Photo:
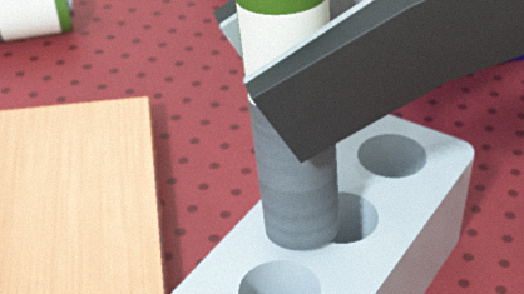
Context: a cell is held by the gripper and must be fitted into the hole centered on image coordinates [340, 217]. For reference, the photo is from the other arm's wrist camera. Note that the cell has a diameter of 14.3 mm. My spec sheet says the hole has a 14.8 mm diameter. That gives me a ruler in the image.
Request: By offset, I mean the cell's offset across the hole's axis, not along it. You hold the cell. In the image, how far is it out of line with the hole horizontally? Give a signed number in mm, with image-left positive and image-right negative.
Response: +7 mm
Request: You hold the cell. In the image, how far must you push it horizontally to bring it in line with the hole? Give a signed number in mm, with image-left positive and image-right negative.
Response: -7 mm
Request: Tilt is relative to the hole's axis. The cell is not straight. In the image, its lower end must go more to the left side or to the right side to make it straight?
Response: left
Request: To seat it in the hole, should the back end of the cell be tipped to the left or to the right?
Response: right
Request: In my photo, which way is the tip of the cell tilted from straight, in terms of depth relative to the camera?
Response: Toward the camera
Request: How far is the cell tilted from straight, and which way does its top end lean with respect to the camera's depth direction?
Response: 5 degrees, top end away from the camera
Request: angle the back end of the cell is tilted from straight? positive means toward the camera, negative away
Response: -5°
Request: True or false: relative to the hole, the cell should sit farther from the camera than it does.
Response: True
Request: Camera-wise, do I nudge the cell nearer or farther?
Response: farther
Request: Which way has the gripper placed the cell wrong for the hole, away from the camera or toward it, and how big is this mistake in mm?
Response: Toward the camera, 4 mm.
